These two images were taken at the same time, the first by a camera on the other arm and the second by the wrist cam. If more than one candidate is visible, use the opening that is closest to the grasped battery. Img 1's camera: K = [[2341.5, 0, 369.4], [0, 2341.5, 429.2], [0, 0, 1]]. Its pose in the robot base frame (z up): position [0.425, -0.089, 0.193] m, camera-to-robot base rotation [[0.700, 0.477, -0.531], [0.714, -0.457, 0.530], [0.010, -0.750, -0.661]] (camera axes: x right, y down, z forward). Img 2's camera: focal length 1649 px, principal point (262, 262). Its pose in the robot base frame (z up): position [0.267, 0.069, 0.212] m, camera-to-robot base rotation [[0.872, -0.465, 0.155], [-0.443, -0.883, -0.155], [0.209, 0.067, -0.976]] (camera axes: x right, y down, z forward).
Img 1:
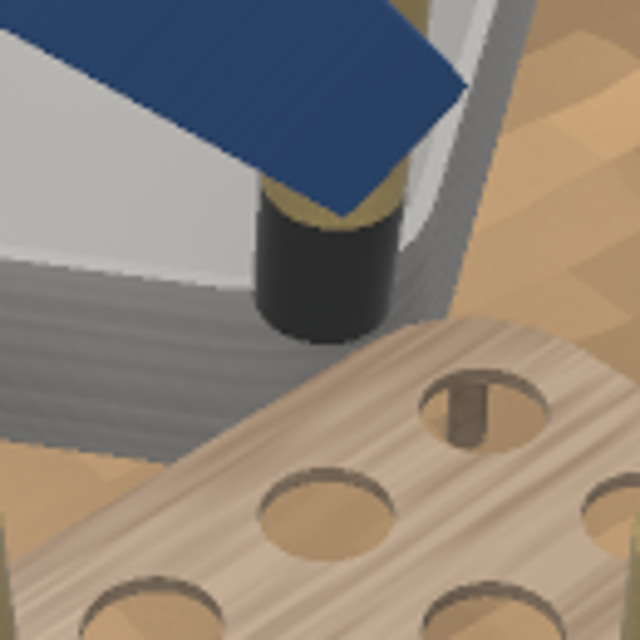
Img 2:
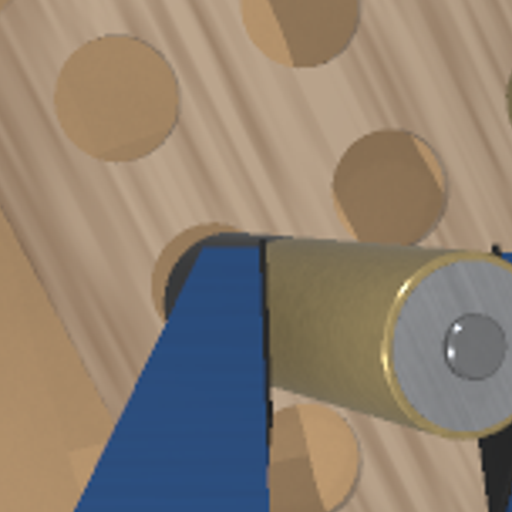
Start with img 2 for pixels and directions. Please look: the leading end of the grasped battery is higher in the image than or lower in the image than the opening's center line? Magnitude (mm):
Higher, 0.6 mm

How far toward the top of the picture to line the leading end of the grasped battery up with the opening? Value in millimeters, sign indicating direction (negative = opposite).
-0.6

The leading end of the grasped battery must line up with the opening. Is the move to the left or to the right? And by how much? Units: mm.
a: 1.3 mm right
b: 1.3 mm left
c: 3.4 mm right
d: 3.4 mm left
c

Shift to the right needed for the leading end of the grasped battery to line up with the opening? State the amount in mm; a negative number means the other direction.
3.4

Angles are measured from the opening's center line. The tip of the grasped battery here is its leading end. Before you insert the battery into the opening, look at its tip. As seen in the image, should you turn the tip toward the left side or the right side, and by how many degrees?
The right side, 10 degrees

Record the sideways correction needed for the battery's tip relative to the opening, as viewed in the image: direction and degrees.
Right, 10°

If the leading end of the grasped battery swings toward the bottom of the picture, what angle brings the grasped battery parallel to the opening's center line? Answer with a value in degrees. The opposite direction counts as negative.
-1
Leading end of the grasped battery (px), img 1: (322, 294)
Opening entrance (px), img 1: (326, 513)
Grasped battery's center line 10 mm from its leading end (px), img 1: (328, 226)
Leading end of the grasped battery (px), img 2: (228, 301)
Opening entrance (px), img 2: (212, 285)
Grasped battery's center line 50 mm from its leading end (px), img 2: (470, 346)
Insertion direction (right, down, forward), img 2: [-0.21, -0.07, 0.98]
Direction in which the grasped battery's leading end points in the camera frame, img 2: [-0.38, -0.05, 0.92]
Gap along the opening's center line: 27.4 mm
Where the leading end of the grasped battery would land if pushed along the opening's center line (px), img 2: (184, 280)
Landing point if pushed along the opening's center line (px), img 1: (323, 491)

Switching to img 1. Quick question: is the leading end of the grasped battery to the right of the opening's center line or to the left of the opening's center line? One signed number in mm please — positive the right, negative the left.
-0.4
